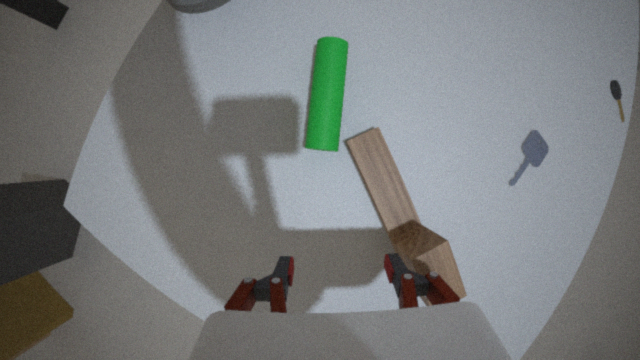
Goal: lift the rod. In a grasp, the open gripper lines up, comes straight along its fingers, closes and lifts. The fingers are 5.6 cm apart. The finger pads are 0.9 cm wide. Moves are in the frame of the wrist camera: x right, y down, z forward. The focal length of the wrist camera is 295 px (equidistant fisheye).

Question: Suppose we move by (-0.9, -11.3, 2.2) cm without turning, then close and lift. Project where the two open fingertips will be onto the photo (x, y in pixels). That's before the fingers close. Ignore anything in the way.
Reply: (284, 91) and (364, 89)

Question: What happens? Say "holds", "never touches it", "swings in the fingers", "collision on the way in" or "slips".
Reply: slips
